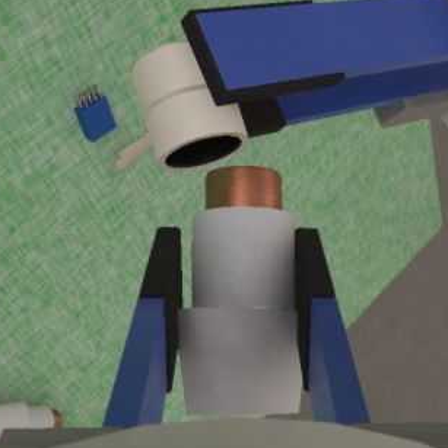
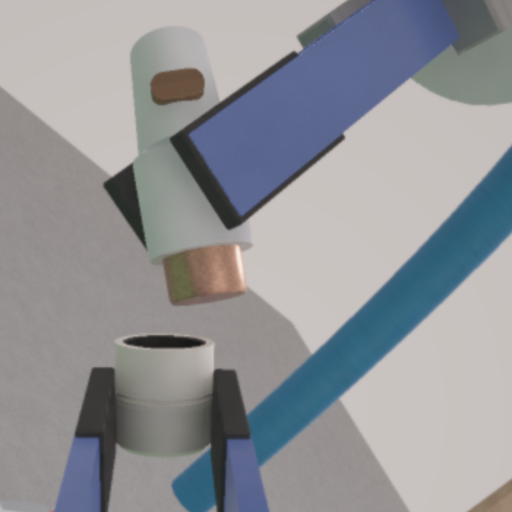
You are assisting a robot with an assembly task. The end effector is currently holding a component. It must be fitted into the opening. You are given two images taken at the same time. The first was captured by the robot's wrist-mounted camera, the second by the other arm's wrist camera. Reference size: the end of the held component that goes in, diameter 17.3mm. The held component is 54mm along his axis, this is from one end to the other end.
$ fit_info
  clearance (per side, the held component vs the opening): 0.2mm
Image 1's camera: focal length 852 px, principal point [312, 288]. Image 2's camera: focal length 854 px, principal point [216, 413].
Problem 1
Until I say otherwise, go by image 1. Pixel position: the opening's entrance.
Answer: [203, 152]
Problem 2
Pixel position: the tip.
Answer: [243, 175]
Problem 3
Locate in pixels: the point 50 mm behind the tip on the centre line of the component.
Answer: [244, 396]
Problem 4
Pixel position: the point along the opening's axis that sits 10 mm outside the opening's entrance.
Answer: [215, 191]
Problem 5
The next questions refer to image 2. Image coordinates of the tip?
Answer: [209, 298]
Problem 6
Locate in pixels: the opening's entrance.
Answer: [164, 341]
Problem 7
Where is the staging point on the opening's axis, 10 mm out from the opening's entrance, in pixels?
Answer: [165, 296]
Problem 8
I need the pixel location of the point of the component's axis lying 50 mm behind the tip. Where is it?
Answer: [170, 70]
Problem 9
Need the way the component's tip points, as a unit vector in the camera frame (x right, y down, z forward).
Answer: [0.17, 0.99, 0.03]
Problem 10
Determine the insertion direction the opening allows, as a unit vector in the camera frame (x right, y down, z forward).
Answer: [-0.03, 0.97, 0.25]
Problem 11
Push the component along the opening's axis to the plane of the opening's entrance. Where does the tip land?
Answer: [208, 344]
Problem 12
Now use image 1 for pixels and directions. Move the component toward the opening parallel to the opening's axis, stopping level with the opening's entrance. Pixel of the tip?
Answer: [231, 134]
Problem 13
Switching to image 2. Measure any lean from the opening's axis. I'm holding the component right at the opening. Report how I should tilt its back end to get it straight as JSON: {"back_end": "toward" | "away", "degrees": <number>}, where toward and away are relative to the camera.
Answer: {"back_end": "toward", "degrees": 13}
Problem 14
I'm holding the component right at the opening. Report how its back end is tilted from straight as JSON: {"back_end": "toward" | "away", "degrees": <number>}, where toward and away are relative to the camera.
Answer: {"back_end": "away", "degrees": 13}
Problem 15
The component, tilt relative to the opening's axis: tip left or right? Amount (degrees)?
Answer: Right, 11 deg
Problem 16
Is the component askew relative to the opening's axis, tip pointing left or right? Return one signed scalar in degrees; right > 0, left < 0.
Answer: 11
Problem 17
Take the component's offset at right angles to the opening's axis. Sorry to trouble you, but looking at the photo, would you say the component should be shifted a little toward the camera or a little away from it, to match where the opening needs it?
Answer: away
